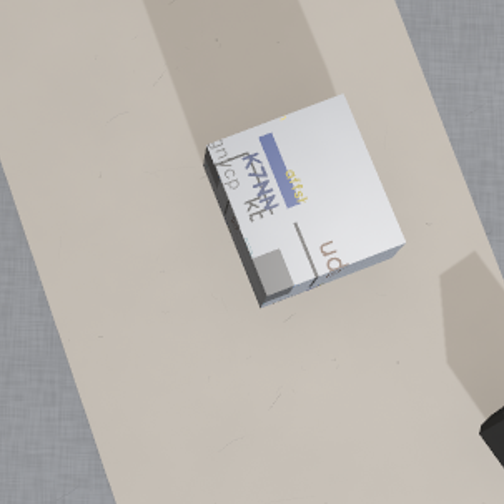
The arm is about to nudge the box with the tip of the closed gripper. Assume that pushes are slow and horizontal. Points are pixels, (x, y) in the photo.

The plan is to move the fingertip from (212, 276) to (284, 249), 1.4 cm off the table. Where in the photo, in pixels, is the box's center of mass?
(301, 202)

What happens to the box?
It slides, and turns counterclockwise by about 15° (seen from above).
